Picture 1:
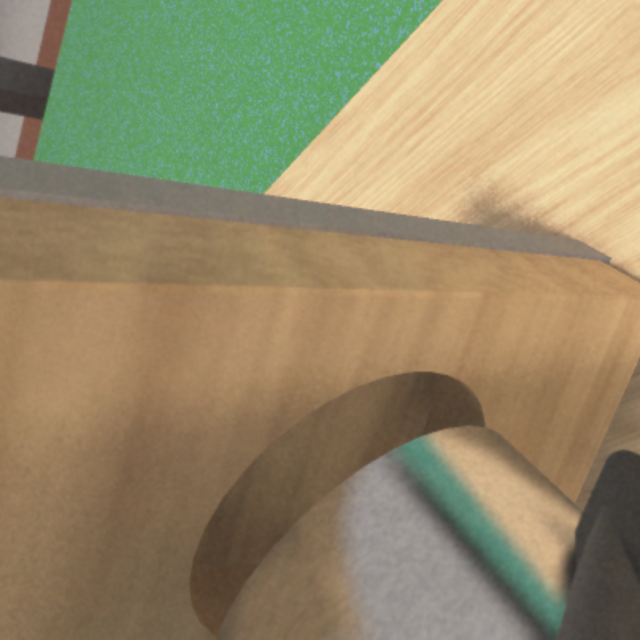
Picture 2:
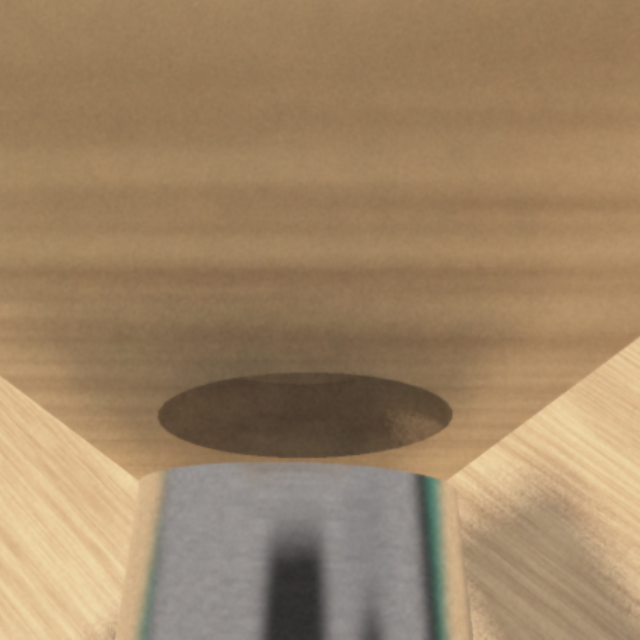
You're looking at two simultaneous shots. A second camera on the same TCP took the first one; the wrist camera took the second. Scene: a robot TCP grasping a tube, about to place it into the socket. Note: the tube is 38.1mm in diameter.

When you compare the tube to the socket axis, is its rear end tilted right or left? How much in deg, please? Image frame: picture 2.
Left, 2 deg
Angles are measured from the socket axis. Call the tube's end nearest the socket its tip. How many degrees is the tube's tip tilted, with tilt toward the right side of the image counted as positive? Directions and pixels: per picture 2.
2°
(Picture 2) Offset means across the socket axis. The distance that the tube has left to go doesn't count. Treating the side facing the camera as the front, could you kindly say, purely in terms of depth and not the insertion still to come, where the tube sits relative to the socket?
In front of it
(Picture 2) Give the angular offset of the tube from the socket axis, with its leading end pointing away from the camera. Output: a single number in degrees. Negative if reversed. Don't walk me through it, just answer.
-1
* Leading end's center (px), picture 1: [390, 567]
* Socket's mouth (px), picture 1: [362, 506]
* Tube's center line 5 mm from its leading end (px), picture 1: [415, 601]
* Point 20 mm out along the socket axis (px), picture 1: [460, 633]
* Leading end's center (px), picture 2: [297, 492]
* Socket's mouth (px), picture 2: [304, 425]
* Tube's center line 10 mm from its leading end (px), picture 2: [295, 584]
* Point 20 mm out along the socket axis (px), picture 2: [306, 596]
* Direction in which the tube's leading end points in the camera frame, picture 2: [0.03, -0.88, 0.46]
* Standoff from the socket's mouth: 8.8 mm
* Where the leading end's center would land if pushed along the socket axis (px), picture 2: [296, 423]
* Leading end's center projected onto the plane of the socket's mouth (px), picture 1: [352, 516]
